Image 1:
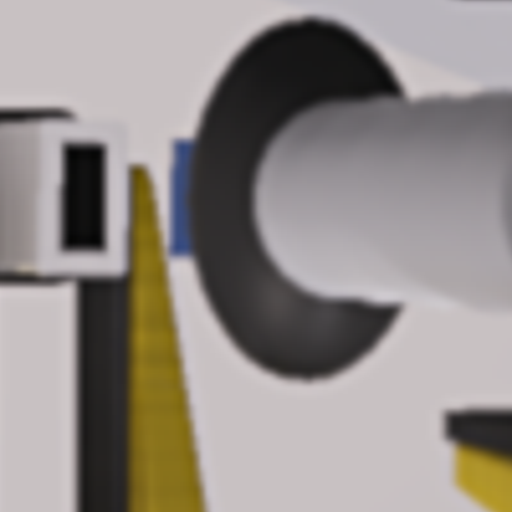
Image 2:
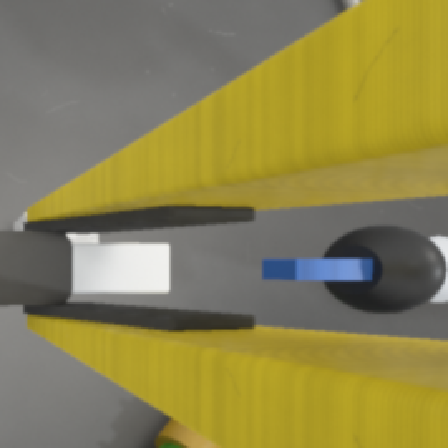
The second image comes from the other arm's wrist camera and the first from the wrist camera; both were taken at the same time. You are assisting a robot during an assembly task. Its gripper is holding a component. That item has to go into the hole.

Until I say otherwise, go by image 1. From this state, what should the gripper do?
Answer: It's lined up and straight, so slide it straight in.

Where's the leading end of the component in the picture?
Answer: (191, 198)

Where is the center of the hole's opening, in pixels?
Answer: (83, 197)

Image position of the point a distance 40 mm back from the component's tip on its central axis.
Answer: (465, 201)

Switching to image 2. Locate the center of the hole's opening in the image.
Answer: (146, 268)

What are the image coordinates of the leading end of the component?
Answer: (278, 269)

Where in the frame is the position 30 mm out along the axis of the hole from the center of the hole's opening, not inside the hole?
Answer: (315, 268)

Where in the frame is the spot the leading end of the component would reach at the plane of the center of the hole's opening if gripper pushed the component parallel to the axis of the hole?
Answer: (146, 269)

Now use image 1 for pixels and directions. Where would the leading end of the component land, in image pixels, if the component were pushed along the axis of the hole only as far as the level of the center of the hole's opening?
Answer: (86, 197)
